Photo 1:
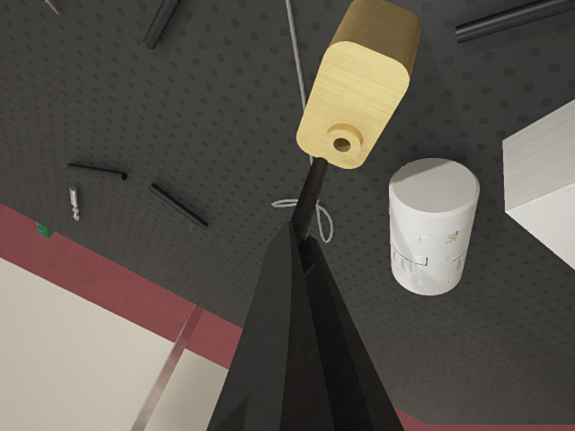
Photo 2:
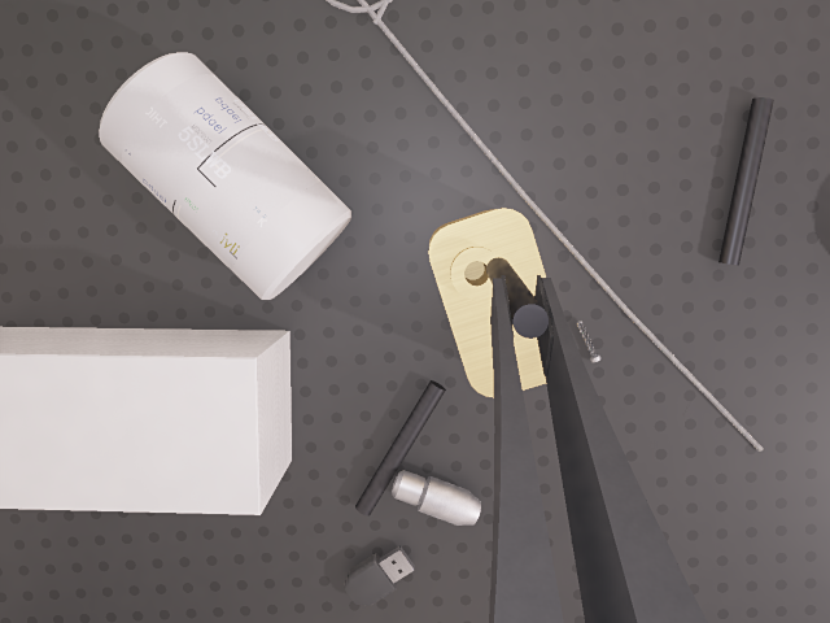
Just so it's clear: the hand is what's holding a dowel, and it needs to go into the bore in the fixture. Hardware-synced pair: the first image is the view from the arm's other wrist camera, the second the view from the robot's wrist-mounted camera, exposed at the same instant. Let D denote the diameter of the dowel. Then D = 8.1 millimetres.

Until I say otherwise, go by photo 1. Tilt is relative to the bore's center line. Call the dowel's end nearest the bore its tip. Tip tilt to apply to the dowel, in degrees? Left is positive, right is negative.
-2°

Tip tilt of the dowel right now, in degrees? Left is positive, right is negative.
+2°

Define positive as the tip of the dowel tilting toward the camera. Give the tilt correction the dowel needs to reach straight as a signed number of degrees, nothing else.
5

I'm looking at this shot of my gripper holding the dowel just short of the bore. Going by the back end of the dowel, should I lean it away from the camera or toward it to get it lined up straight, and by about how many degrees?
Away from the camera, 5°

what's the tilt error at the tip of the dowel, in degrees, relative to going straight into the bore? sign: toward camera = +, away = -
-5°

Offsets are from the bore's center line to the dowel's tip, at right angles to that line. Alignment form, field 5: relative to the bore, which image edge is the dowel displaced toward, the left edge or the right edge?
Left edge

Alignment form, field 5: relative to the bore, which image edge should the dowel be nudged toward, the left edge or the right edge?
Right edge
